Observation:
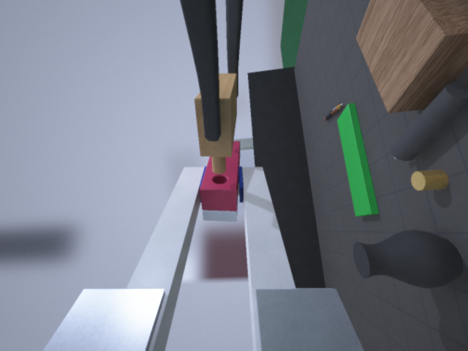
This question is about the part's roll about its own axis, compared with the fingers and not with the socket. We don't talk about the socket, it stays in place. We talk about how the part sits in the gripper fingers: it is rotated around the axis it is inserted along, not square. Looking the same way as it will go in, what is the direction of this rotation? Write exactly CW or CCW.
CCW
